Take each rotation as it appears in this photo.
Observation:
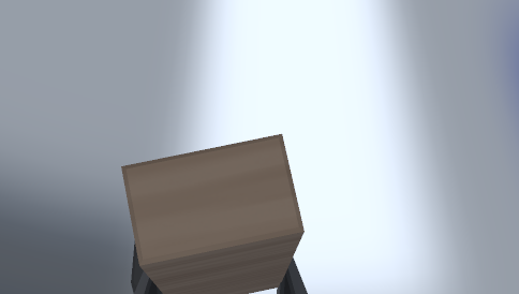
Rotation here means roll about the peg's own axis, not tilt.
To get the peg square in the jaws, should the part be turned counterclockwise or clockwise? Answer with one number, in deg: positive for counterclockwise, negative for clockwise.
-14
